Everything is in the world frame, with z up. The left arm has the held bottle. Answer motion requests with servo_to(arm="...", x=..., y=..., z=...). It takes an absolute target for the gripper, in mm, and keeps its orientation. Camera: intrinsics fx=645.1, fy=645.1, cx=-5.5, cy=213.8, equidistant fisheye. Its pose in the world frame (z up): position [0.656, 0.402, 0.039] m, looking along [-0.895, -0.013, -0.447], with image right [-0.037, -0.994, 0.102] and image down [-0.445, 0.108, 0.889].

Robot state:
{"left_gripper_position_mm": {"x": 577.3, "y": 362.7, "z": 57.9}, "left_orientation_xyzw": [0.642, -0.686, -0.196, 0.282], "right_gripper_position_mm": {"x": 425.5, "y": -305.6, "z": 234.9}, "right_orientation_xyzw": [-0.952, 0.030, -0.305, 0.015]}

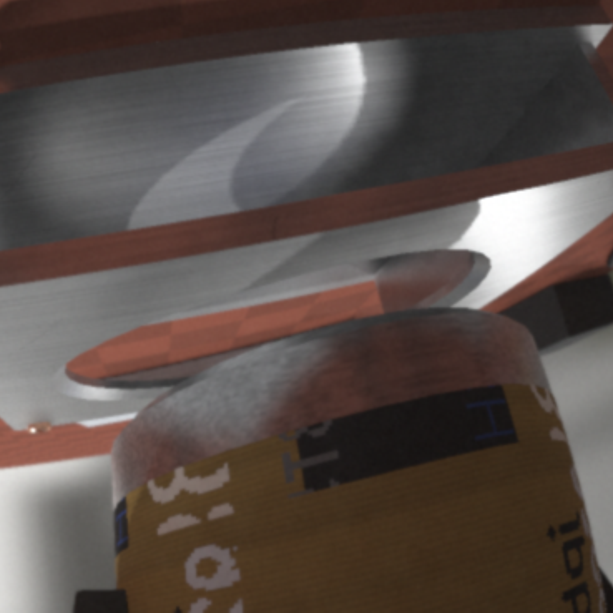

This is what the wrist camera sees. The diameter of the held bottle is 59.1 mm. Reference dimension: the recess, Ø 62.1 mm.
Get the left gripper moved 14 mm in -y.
servo_to(arm="left", x=577.3, y=348.7, z=57.9)
